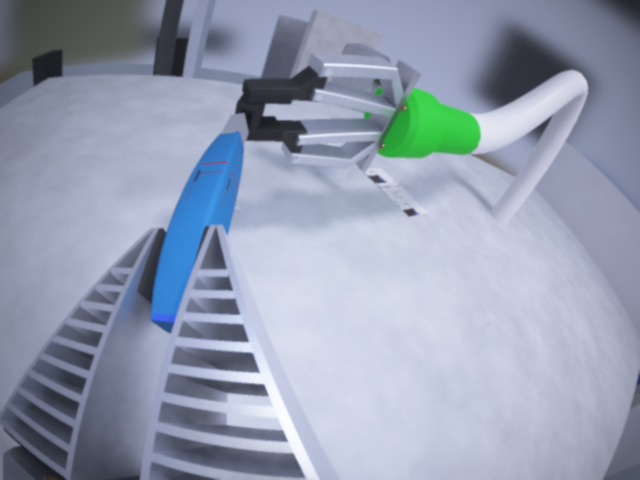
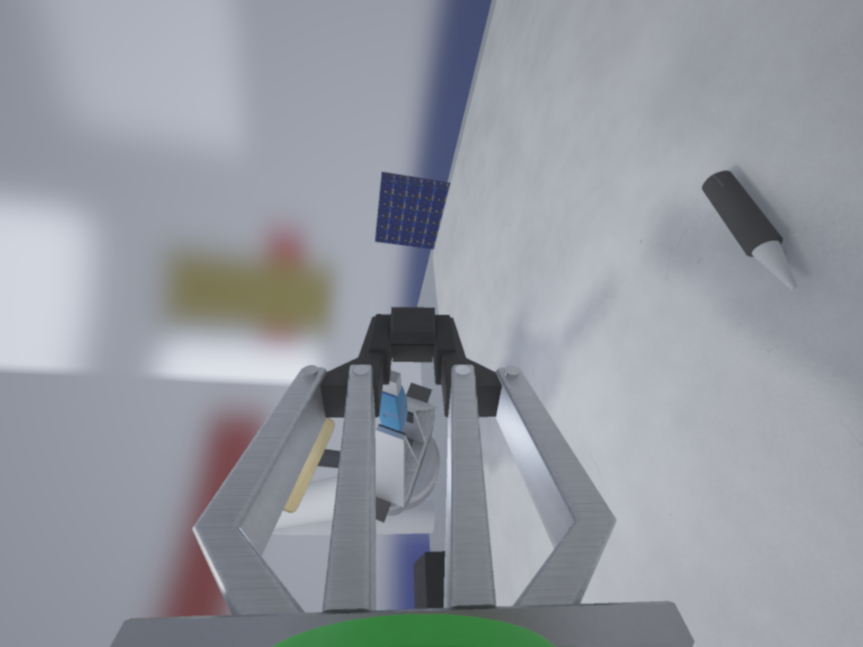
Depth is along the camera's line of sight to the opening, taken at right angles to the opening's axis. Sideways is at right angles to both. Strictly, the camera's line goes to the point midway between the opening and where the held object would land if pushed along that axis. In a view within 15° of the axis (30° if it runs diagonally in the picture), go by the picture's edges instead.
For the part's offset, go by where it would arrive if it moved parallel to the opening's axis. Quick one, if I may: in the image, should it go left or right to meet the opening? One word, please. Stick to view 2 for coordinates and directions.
right

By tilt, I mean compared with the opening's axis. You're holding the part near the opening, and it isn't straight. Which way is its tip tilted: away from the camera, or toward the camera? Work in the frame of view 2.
away

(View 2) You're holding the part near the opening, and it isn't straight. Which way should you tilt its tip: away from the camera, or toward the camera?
toward

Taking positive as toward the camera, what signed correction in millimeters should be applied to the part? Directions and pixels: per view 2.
-1 mm

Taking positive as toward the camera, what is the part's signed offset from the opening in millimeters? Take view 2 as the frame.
+1 mm

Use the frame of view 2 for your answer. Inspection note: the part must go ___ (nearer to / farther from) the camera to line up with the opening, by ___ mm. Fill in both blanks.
Farther from, 1 mm
